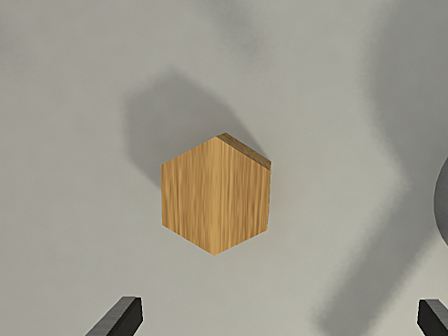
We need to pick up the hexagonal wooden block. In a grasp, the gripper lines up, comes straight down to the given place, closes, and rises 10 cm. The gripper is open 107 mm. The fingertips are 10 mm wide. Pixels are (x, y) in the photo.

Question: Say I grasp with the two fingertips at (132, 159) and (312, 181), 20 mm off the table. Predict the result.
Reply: It's held firmly, and lifts cleanly.
